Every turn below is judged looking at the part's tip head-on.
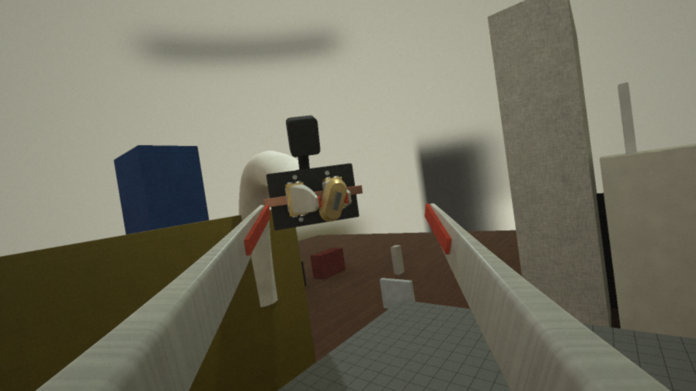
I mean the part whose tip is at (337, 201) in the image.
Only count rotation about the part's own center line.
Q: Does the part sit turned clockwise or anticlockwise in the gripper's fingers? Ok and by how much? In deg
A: clockwise, 23°

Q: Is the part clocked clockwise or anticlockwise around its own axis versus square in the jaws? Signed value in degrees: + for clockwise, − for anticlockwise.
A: 23
